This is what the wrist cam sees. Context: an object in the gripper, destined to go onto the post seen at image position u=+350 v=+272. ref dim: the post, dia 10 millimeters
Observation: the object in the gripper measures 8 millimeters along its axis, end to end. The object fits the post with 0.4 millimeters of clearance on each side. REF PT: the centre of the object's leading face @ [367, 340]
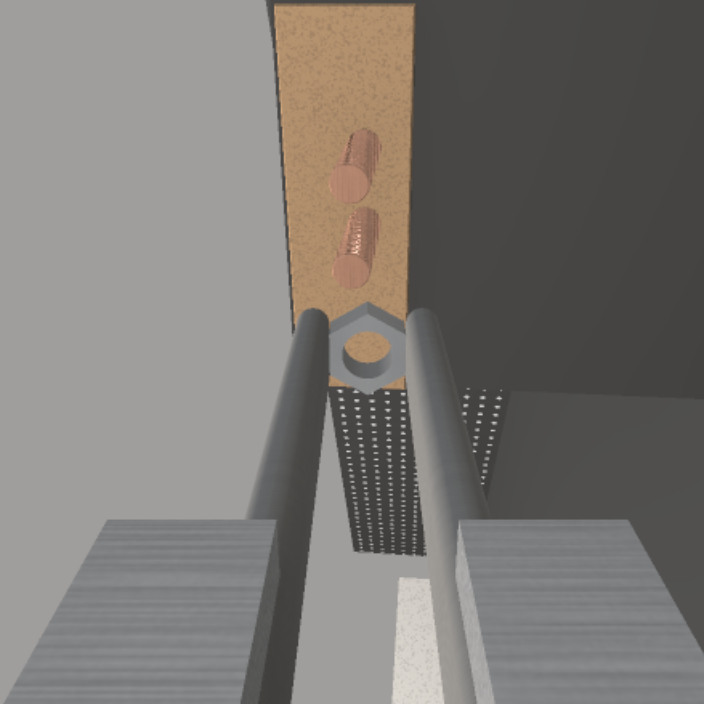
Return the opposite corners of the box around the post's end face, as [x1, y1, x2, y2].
[332, 254, 369, 289]
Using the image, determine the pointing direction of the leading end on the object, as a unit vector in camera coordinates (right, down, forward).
[0.00, -0.39, 0.92]
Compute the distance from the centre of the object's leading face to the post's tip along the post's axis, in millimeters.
28
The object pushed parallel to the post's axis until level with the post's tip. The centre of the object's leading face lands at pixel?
[377, 288]
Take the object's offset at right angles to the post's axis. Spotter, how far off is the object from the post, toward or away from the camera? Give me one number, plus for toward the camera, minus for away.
-3 mm
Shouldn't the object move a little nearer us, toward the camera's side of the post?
Yes
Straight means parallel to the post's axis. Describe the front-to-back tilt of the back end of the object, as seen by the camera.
Leaning toward the camera
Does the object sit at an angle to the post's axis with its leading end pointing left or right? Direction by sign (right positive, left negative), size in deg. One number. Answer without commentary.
-4
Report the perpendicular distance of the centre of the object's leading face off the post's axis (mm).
8
